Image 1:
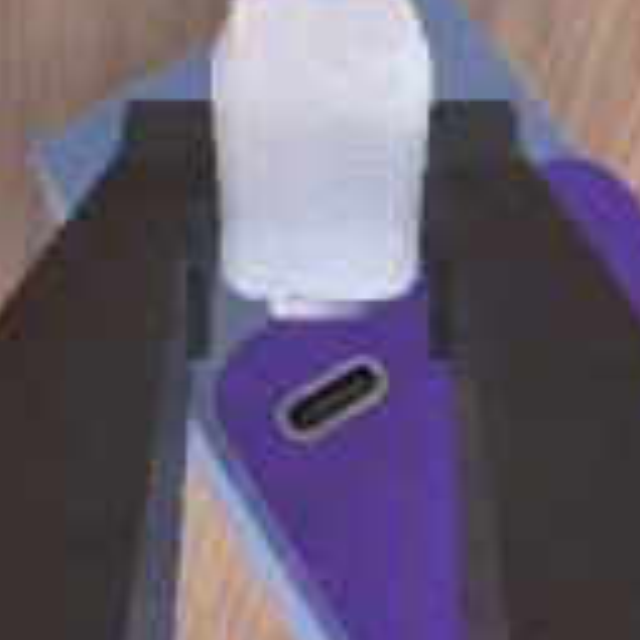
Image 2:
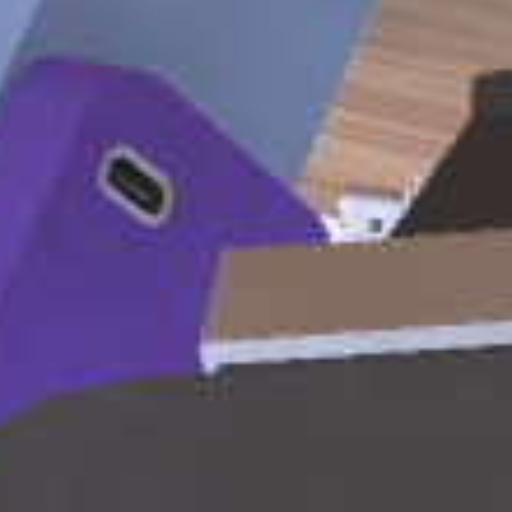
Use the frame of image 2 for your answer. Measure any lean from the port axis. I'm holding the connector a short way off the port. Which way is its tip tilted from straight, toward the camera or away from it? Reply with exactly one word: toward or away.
toward
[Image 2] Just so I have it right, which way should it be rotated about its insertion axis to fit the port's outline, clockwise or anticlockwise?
Anticlockwise
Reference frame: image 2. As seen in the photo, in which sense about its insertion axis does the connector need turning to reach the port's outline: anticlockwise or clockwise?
anticlockwise
